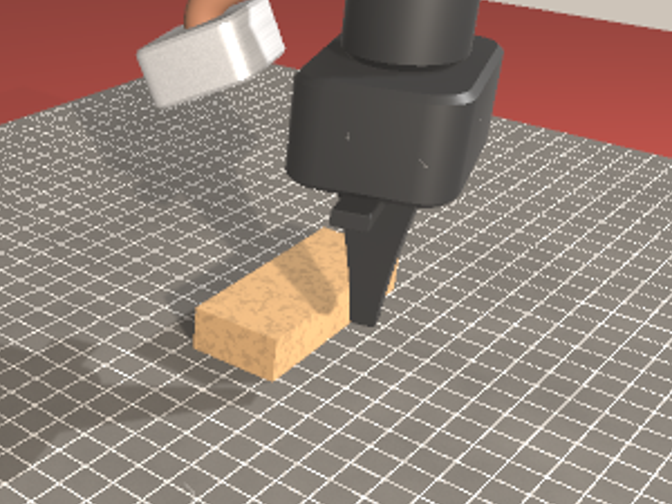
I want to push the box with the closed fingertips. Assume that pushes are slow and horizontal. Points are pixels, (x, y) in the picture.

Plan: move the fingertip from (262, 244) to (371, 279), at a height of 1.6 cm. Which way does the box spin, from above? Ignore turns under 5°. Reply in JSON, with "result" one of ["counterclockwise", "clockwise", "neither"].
{"result": "clockwise"}
